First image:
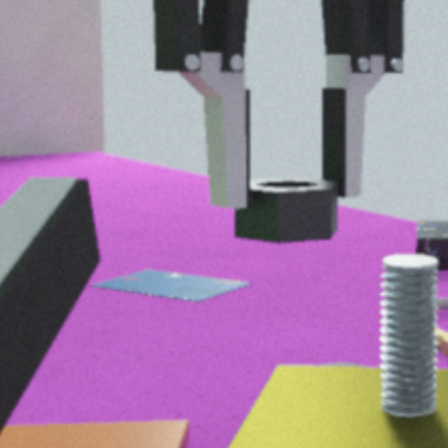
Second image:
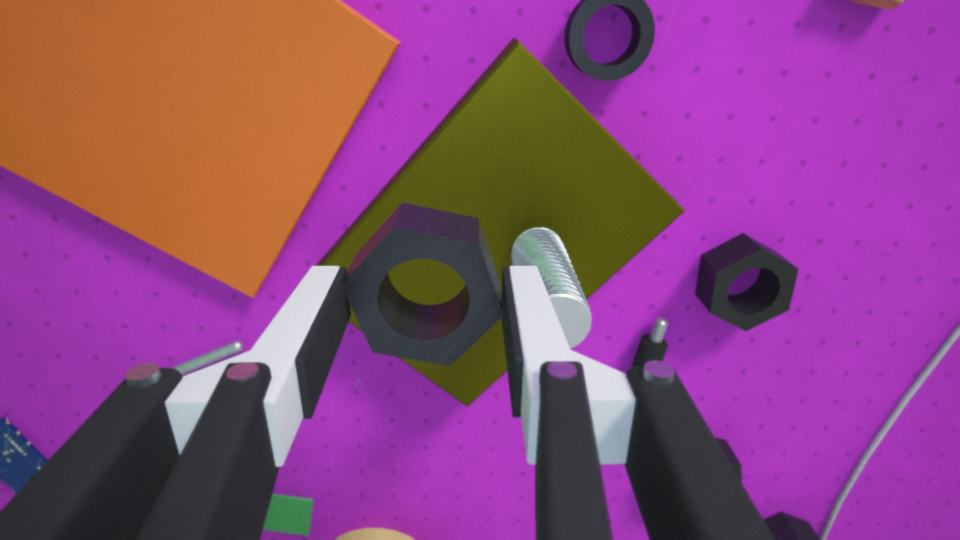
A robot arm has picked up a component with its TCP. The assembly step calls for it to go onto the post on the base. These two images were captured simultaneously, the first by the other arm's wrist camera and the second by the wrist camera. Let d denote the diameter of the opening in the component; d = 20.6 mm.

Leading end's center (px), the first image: (287, 234)
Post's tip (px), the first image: (410, 260)
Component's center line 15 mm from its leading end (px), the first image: (287, 190)
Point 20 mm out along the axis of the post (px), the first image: (411, 203)
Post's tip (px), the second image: (558, 324)
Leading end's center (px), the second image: (428, 268)
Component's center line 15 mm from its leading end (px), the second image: (424, 296)
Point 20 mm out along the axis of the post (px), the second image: (570, 364)
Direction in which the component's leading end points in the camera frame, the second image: [-0.02, -0.42, 0.91]
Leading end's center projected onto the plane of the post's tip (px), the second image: (430, 253)
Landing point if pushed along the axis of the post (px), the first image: (287, 262)

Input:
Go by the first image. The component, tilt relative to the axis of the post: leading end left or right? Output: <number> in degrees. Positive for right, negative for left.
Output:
0

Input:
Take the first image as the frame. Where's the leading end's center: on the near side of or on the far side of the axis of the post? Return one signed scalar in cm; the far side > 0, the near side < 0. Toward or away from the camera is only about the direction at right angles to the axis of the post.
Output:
-0.3

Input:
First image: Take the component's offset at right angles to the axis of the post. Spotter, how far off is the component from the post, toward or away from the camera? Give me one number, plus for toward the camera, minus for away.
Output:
+3 mm

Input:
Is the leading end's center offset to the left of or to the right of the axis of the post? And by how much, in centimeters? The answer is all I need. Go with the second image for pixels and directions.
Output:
Left, 3.3 cm
